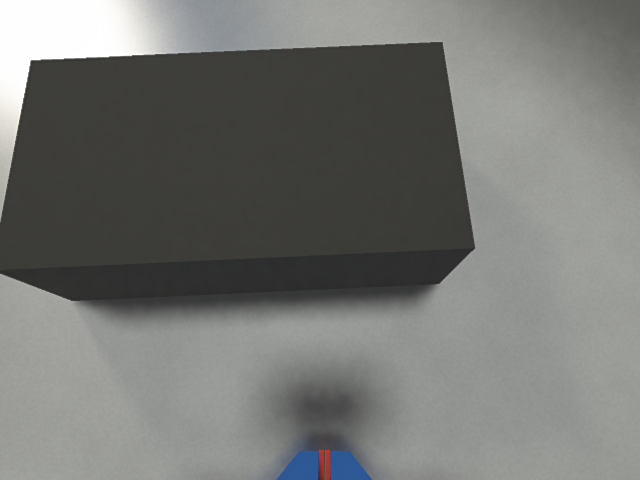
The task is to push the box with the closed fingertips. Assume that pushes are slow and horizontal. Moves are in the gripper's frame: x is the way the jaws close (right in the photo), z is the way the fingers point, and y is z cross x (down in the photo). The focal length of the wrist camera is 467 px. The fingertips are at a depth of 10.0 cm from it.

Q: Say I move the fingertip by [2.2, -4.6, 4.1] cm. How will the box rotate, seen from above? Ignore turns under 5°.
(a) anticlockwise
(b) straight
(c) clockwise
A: a
